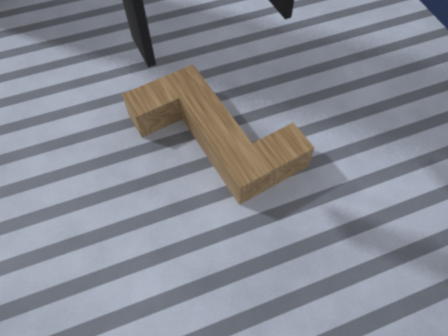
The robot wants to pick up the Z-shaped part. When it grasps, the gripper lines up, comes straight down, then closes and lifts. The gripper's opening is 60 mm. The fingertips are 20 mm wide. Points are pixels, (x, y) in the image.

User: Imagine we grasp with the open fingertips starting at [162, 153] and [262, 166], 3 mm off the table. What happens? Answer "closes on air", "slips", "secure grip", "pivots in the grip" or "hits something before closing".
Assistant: hits something before closing
